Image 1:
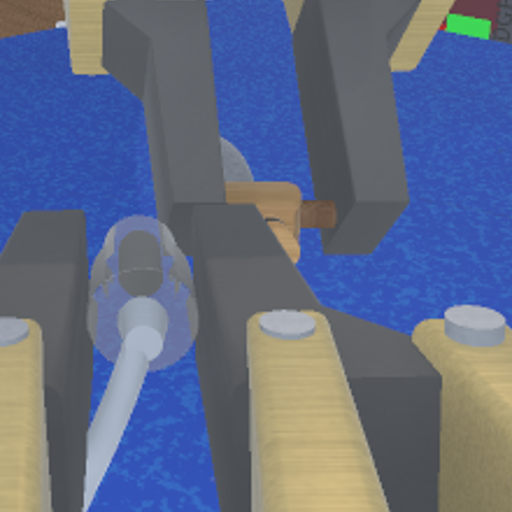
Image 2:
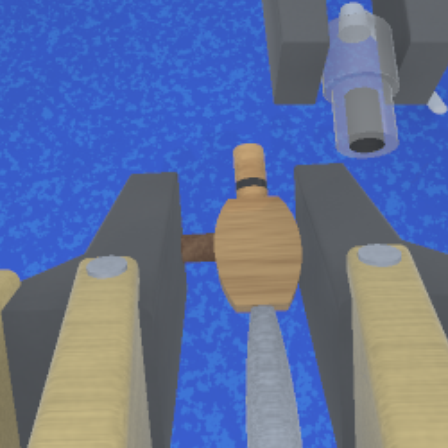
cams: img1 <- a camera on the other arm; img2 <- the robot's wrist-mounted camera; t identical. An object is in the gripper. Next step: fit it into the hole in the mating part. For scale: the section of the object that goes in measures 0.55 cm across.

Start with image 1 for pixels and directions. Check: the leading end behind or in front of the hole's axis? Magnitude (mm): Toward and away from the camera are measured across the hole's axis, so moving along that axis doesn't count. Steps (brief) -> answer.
Image 1: leading end at (282, 253), hole at (139, 249)
Image 2: leading end at (248, 149), hole at (367, 145)
Let g be the gap along the axis, d the offset away from image 1's camera, and s the offset to the right in image 1
s ≈ 20.2 mm
In image 1 it looks -1.1 mm out along the axis: 0.36 g - 0.91 d + 0.2 s = -1.1
In image 2 it looks -1.2 mm out along the axis: 0.9 g + 0.39 d - 0.18 s = -1.2
Solving: g = 0.2 mm, d = 5.7 mm
So: behind, 5.7 mm
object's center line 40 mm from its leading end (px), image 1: (232, 177)
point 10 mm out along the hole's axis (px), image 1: (138, 227)
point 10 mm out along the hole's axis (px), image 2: (373, 198)
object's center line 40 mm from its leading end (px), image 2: (269, 388)
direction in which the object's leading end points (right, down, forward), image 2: [-0.03, -0.87, 0.50]
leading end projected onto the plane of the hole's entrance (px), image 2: (248, 148)
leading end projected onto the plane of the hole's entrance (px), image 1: (282, 253)
